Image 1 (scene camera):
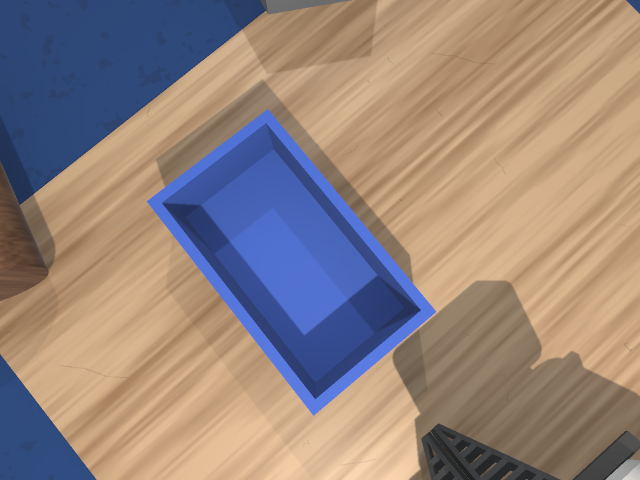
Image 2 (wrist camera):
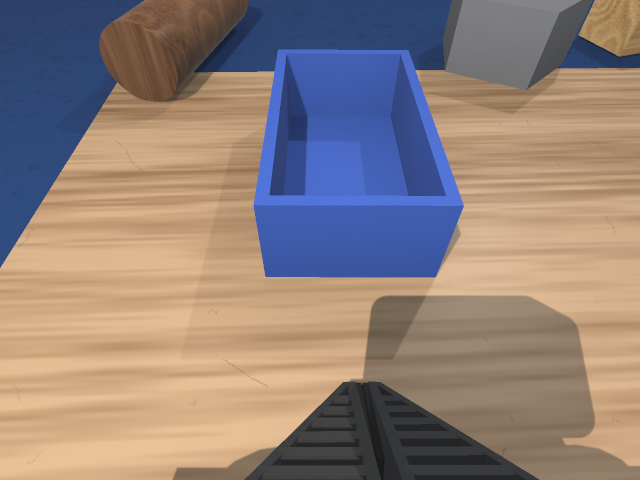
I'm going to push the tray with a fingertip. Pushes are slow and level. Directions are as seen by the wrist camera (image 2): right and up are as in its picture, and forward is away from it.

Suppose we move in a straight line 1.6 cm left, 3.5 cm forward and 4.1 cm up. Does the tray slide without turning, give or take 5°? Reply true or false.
false

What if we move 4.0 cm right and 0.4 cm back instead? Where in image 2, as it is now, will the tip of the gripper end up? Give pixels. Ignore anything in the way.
[524, 405]
